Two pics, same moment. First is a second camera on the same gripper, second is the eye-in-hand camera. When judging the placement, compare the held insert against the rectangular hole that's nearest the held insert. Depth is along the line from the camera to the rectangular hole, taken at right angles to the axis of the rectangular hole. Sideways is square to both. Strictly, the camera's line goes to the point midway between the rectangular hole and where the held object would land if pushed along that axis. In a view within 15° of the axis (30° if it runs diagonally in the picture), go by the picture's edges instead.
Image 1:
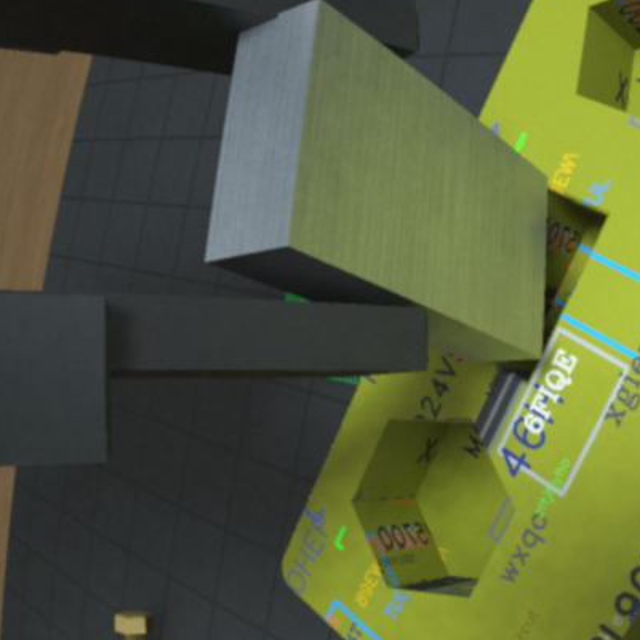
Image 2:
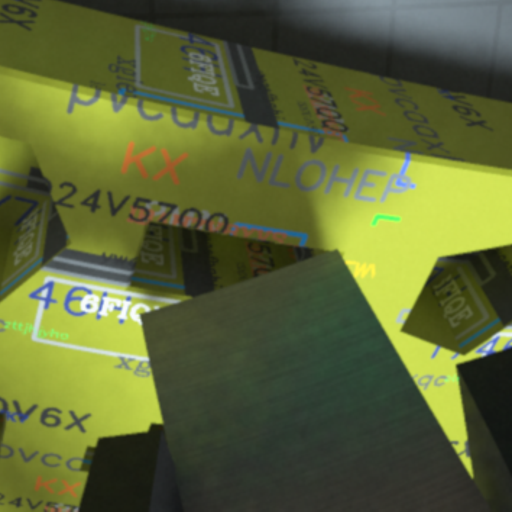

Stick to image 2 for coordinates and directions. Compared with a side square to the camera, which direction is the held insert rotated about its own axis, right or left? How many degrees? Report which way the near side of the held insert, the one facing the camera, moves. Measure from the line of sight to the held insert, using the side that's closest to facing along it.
right, 2°

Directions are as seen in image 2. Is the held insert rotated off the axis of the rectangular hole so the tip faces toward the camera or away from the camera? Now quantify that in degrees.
toward, 2°

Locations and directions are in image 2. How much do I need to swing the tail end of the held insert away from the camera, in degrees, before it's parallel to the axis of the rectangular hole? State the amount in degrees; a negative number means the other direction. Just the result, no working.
-2

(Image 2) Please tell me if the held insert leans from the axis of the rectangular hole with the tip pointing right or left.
left

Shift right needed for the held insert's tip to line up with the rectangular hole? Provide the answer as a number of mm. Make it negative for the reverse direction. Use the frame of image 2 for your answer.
-1

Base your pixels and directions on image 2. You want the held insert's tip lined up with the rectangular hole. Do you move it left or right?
left

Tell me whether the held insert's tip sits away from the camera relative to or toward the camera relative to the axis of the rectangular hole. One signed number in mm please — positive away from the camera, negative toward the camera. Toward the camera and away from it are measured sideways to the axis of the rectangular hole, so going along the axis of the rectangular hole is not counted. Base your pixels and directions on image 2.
0

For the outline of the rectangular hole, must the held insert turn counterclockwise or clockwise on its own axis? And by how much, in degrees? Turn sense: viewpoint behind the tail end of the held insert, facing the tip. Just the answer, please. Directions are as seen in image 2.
clockwise, 30°

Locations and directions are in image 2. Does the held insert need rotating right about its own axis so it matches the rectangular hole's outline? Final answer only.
yes

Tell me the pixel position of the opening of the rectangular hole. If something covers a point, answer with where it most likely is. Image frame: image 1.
[535, 282]

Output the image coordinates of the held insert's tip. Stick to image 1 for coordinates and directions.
[510, 268]

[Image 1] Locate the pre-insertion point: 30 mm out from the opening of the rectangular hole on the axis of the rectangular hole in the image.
[454, 255]

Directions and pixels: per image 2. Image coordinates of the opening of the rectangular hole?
[235, 273]

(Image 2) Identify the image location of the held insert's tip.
[248, 311]

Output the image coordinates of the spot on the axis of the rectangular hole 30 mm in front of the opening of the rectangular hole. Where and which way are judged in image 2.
[257, 385]

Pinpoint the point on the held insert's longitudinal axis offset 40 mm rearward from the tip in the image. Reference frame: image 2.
[316, 482]

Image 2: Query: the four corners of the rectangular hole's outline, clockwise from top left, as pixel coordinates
[149, 222], [340, 254], [312, 315], [129, 288]

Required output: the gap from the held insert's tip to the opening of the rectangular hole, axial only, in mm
11 mm

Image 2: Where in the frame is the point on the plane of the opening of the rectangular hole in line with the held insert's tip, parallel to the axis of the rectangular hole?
[240, 273]

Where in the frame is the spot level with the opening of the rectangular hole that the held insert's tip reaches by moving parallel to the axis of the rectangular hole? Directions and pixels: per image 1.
[537, 278]
